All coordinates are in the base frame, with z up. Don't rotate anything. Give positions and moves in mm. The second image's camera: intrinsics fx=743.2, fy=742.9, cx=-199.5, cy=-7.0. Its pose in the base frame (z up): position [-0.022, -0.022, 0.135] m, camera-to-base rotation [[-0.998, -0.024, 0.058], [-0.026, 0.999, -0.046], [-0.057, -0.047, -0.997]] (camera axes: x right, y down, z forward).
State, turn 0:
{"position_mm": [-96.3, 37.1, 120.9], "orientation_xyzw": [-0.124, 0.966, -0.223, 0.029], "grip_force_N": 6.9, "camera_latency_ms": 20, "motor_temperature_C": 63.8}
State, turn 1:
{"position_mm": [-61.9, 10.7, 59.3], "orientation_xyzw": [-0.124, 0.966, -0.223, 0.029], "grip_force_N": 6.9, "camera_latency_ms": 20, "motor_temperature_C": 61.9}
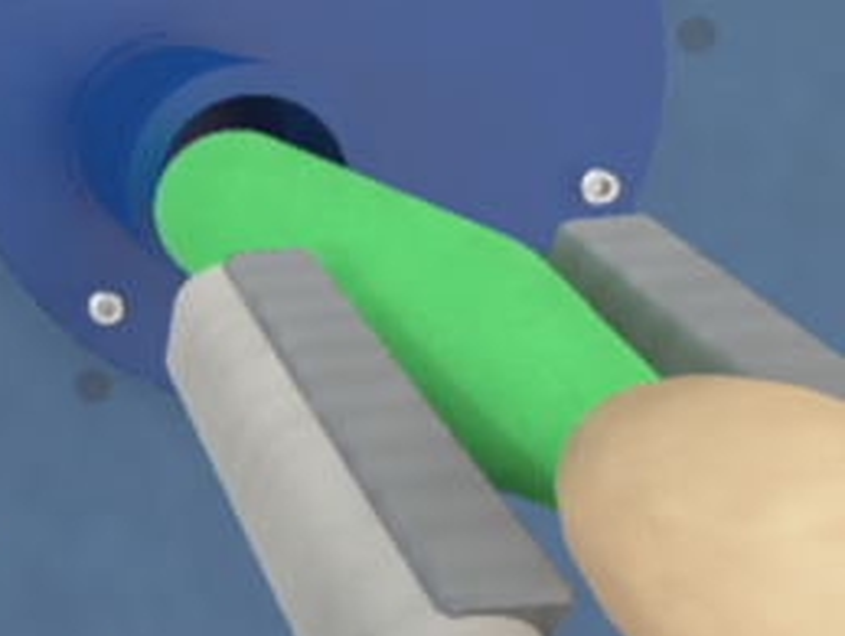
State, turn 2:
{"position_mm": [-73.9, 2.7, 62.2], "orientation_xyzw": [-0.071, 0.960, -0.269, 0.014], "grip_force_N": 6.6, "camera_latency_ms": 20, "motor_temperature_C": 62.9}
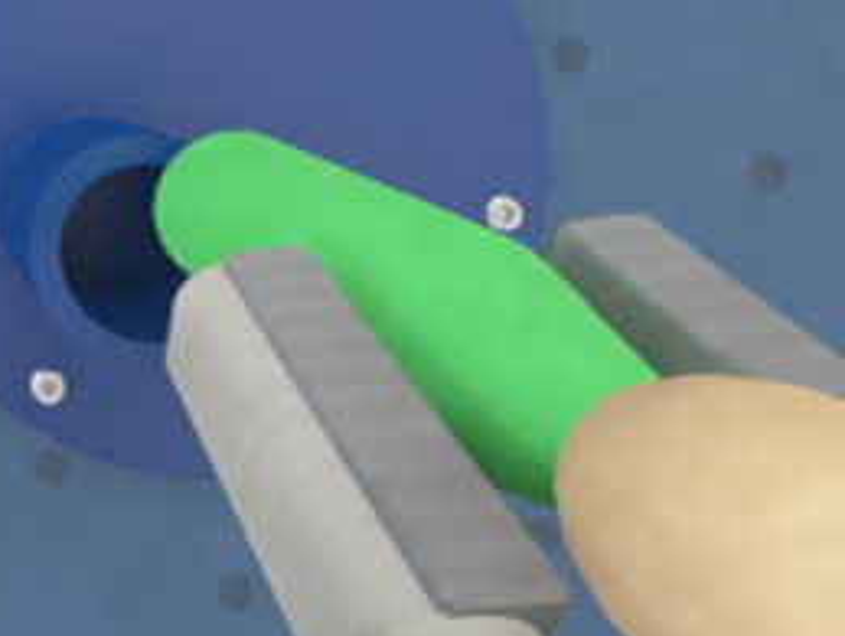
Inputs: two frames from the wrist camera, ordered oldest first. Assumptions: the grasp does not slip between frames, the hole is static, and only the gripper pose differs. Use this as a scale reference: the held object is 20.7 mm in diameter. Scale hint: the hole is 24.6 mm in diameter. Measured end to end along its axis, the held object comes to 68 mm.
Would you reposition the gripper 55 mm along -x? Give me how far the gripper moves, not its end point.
[-55.0, 0.0, 0.0]
